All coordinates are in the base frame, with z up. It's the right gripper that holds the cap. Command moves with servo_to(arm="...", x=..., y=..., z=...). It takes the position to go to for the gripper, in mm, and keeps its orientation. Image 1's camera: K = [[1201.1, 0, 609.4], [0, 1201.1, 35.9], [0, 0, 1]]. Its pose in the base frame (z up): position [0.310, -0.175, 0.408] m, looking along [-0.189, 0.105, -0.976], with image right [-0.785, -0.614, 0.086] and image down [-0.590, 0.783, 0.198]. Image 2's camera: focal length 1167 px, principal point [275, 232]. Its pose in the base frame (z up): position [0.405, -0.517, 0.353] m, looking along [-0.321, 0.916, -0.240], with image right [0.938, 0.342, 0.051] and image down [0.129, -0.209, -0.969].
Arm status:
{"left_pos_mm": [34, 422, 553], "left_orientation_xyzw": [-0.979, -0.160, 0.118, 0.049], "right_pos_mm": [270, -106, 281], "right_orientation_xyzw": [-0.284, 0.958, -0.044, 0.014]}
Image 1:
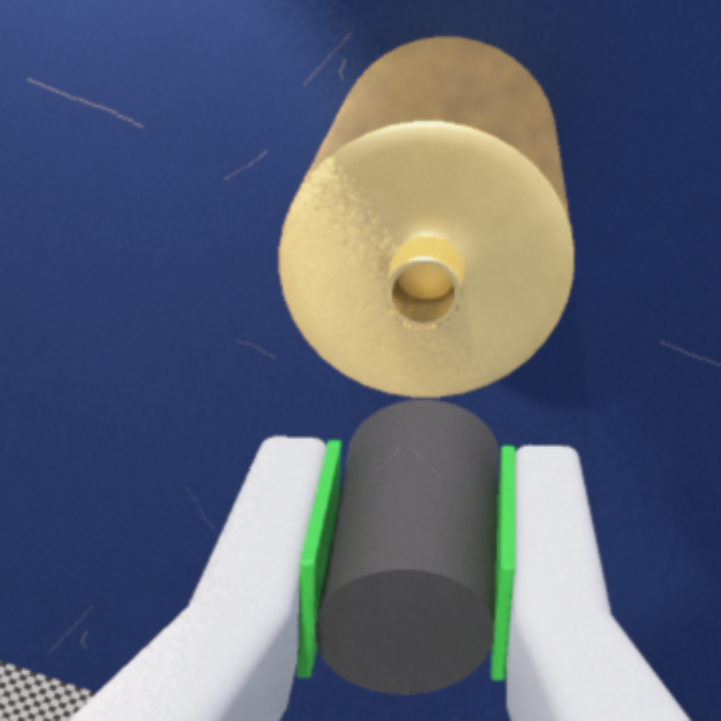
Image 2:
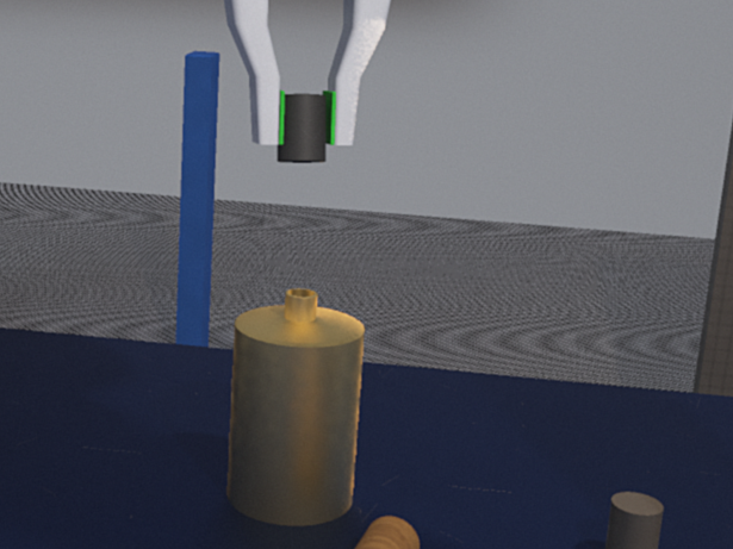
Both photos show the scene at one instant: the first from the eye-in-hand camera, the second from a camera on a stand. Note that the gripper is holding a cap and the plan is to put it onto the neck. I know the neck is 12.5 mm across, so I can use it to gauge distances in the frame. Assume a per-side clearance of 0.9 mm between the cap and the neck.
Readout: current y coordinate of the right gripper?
-106

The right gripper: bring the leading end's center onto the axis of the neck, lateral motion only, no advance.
servo_to(arm="right", x=272, y=-103, z=281)

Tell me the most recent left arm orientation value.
[-0.979, -0.160, 0.118, 0.049]
